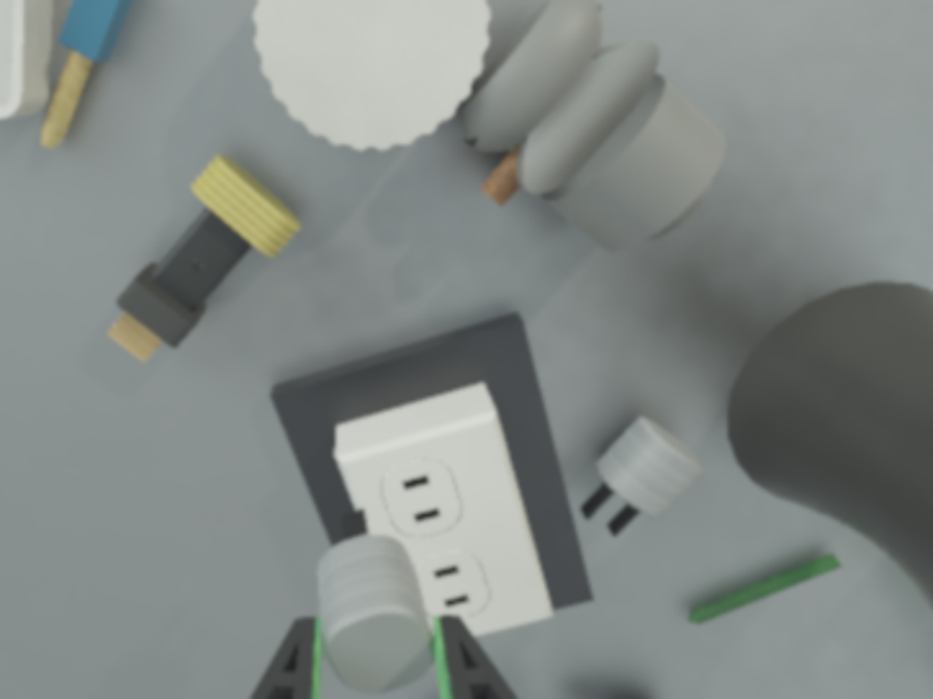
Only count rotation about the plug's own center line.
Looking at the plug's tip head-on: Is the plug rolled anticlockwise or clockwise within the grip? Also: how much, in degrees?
clockwise, 19 degrees
